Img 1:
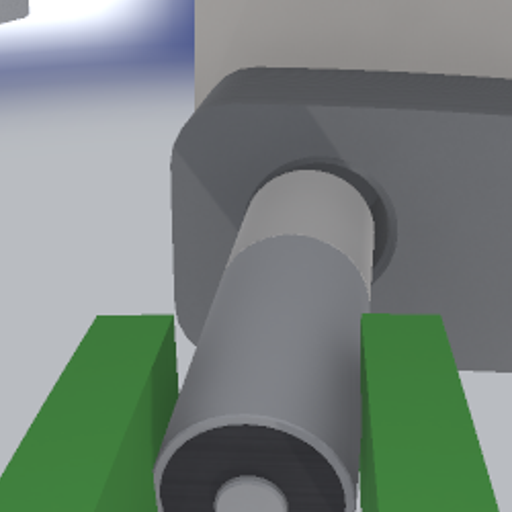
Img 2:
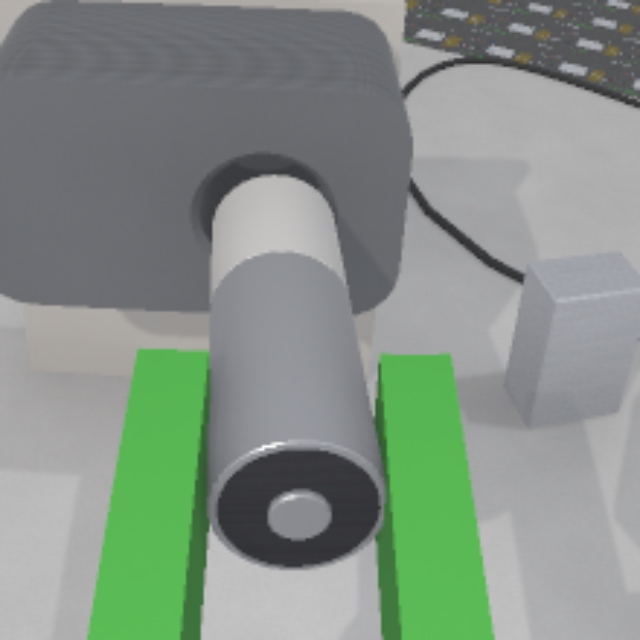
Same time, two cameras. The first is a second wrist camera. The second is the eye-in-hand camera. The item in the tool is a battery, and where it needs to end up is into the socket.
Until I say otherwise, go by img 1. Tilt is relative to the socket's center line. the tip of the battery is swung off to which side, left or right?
right
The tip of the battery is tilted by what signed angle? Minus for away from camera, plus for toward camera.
+5°
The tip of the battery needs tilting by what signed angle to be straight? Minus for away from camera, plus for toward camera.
-5°
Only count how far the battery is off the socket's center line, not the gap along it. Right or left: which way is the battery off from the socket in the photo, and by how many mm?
Left, 2 mm
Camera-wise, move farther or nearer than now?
Farther
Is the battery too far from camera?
No
